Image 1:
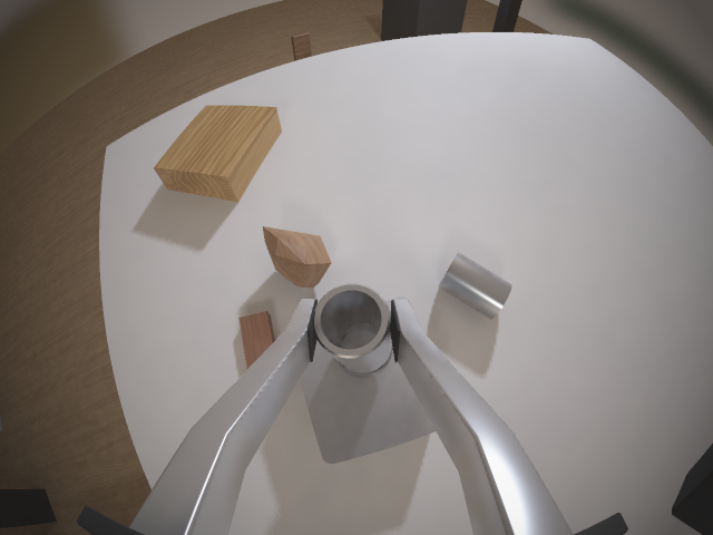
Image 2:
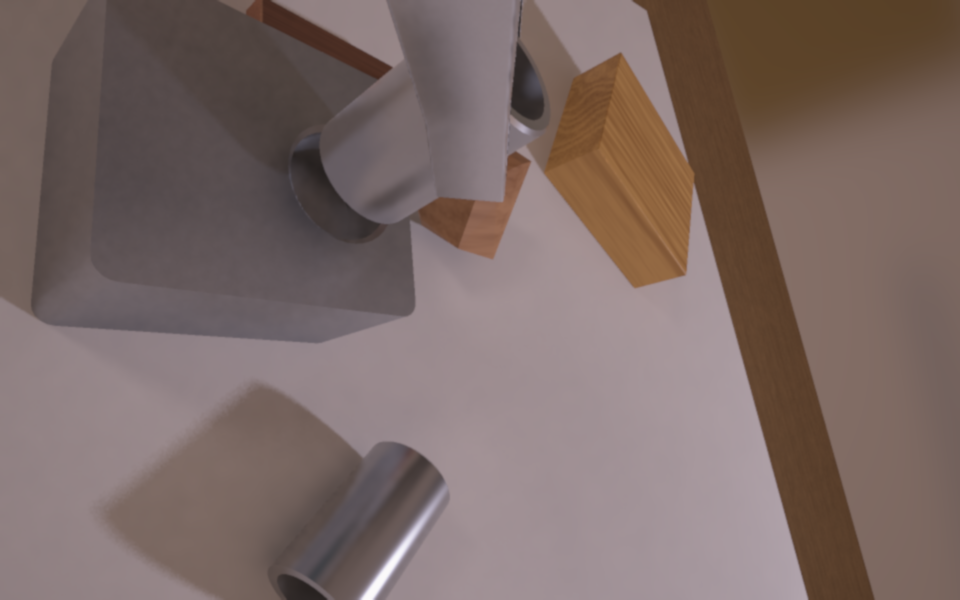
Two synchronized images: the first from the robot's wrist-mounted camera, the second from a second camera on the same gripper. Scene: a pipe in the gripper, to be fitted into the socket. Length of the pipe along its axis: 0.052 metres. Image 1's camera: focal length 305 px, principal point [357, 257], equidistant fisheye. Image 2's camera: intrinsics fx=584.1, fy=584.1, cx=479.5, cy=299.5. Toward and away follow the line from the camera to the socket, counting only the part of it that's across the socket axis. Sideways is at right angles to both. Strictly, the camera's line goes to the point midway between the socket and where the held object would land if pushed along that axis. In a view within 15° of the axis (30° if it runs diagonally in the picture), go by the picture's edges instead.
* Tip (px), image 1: [363, 344]
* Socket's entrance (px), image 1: [362, 348]
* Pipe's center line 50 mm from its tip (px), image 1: [351, 320]
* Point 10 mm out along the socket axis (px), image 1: [362, 345]
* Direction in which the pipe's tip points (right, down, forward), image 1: [0.12, 0.47, 0.87]
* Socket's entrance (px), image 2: [344, 183]
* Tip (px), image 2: [369, 169]
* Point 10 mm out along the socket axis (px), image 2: [365, 171]
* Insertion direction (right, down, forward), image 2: [-0.74, 0.22, 0.63]
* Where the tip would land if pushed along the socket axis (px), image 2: [344, 184]
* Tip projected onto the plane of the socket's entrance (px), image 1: [362, 348]

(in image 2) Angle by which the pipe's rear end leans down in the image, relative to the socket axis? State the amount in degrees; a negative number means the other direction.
-4

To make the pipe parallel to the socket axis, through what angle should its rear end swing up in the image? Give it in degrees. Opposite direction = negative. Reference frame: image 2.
-4

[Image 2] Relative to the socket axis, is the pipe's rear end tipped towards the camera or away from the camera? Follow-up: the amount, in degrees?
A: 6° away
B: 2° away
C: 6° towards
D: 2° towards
A

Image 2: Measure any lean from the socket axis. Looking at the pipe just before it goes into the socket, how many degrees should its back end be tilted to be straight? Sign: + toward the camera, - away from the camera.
+6°

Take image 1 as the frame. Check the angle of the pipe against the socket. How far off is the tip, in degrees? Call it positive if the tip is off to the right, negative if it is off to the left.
+7°

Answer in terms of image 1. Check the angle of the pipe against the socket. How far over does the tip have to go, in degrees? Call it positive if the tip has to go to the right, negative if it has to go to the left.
-7°
